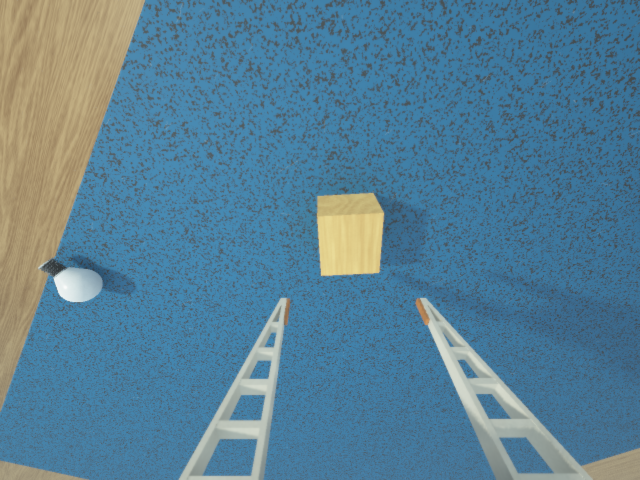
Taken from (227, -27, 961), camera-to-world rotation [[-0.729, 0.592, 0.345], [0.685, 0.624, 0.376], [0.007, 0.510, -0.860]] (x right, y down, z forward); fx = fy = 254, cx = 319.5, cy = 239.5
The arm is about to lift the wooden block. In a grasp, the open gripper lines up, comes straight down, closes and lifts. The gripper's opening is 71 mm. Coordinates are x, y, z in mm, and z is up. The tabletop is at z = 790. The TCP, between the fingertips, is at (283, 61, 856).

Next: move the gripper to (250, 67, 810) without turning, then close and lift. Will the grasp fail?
Yes.

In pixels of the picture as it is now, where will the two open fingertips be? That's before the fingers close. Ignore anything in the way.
(336, 233) and (440, 233)

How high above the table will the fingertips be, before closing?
20 mm
